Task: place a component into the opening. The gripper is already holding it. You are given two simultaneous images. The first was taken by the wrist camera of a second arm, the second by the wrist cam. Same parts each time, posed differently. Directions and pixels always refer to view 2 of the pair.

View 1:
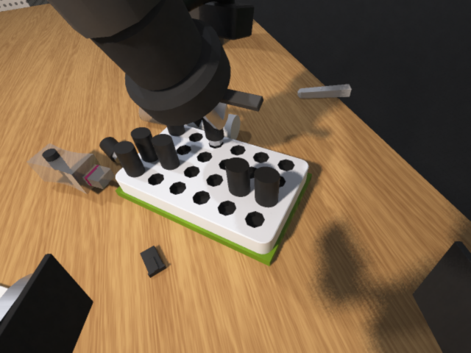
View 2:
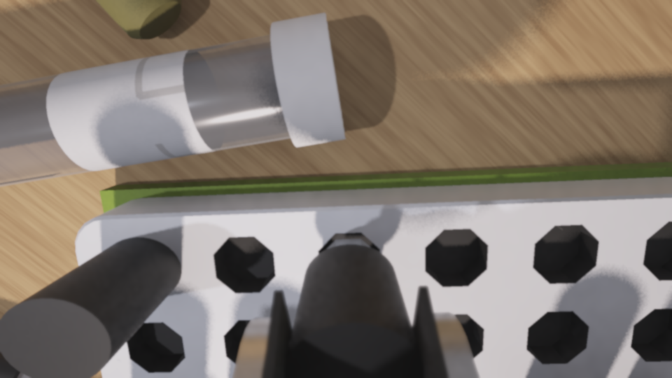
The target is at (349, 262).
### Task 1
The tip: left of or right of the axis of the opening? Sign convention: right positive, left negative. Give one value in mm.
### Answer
0.0

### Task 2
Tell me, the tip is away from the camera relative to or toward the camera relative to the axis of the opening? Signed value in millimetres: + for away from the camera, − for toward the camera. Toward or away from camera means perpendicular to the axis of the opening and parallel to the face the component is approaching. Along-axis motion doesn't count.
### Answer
0.0

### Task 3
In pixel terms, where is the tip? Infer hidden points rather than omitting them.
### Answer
(349, 265)

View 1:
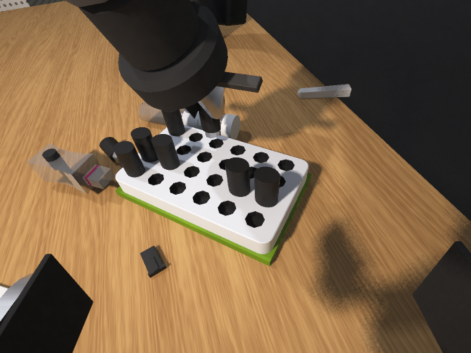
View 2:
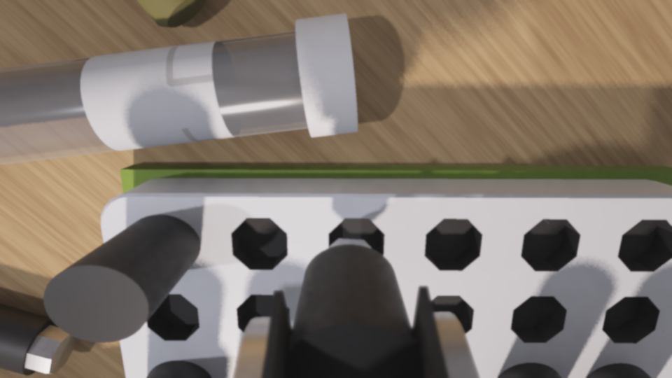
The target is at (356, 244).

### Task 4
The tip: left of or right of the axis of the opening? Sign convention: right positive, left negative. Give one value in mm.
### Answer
-2.3

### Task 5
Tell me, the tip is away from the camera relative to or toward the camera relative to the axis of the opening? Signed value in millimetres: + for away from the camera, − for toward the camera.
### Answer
0.2

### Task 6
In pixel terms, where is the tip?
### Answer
(349, 265)

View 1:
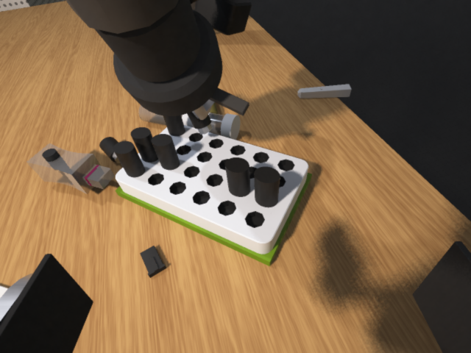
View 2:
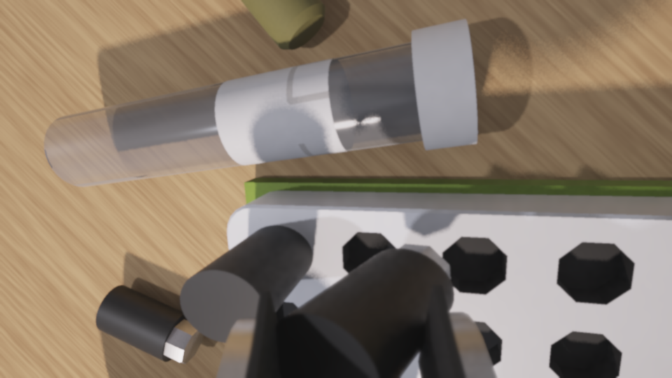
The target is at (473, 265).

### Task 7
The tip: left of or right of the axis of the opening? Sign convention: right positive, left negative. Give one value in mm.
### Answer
-12.0

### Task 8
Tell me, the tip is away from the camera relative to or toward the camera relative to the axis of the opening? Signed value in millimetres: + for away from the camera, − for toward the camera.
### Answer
-2.7

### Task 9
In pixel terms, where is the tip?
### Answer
(420, 273)
